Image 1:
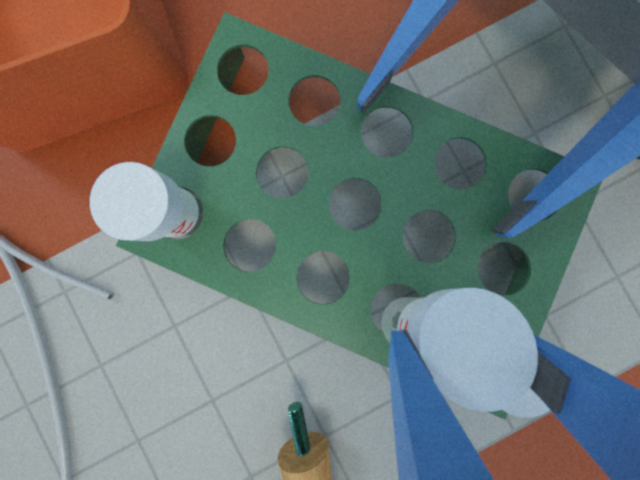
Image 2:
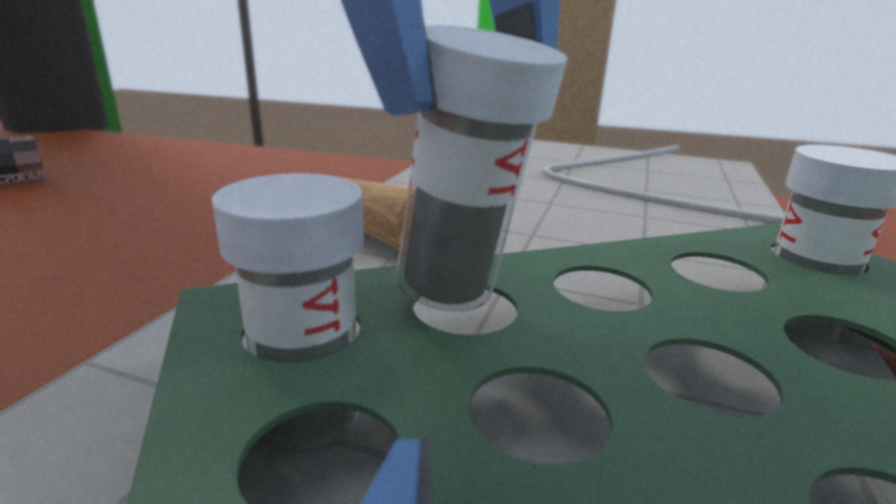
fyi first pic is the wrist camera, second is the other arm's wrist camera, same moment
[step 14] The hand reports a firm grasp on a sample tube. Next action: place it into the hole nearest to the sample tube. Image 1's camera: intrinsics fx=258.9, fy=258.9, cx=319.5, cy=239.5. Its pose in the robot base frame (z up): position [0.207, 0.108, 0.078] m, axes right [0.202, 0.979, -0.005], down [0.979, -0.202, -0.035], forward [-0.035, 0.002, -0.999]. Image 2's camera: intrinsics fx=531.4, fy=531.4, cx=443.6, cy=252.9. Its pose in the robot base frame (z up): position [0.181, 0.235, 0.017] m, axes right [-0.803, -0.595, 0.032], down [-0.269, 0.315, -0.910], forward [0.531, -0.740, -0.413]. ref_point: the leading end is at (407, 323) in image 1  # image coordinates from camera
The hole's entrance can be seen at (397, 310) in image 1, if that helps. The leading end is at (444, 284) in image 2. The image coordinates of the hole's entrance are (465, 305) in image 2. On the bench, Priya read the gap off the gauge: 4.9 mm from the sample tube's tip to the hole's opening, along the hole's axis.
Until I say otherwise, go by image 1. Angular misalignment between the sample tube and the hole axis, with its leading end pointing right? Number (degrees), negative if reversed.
1
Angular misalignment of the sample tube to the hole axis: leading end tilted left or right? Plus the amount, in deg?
1° right
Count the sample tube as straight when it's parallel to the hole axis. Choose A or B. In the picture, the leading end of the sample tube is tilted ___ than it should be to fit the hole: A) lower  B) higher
A
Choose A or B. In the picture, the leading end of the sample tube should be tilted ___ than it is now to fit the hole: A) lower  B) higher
B
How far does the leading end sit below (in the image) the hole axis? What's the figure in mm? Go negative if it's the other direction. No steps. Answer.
4.9
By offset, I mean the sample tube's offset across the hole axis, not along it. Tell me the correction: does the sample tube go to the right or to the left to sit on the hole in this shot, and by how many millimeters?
To the left, 2.9 millimeters
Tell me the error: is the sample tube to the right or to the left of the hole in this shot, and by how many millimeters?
To the right, 2.9 millimeters
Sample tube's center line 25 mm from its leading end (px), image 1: (428, 330)
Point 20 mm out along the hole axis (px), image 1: (412, 322)
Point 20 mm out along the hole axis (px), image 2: (469, 230)
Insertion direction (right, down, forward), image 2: [-0.03, 0.91, 0.41]
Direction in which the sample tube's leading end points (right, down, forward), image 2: [-0.16, 0.84, 0.52]
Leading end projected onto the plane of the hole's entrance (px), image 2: (443, 301)
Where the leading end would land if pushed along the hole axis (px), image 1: (403, 320)
